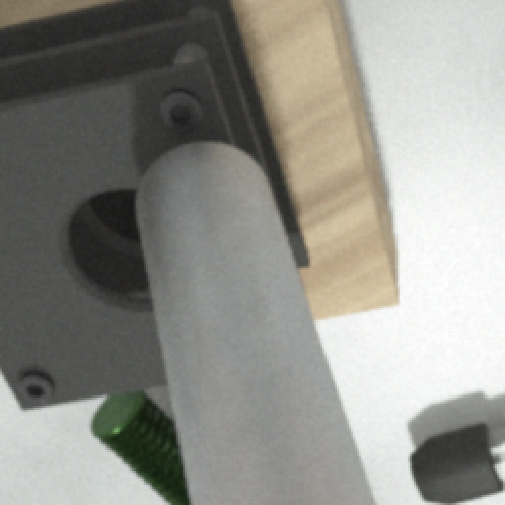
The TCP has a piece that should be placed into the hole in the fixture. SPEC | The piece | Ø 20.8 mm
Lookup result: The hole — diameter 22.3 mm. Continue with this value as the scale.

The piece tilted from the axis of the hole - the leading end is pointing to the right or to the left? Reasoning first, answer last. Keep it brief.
Leading end at (204, 204)
50 mm back along its center line: (258, 412)
If it were straight, that would be at (165, 421)
The difference has a component of 88.4 px to the right
At about 7.99 px/mm, that's 88.4 / 7.99 = 11.1 mm
Its back end leans asin(11.1 / 50) = 13° that way, so its leading end points to the left
Final answer: Left
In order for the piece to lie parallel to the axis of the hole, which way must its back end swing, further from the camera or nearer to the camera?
Further
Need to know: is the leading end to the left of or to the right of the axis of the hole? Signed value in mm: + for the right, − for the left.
9.2
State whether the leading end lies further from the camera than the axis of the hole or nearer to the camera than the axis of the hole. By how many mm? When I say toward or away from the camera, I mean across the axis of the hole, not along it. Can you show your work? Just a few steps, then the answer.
Leading end at (204, 204), hole at (133, 252)
Gap along the axis ≈ 5.1 mm
Pushed straight in, it lands at (207, 186)
Its miss has a component of 81.8 px nearer to the camera
Scale that way ≈ 5.29 px/mm
Offset = 81.8 / 5.29 = 15.5 mm
Final answer: Nearer, 15.5 mm
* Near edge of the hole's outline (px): (144, 194)
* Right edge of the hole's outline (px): (200, 268)
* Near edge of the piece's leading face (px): (217, 142)
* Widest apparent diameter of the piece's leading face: 135 px
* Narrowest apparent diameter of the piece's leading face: 119 px
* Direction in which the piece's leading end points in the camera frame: [-0.22, -0.71, 0.67]
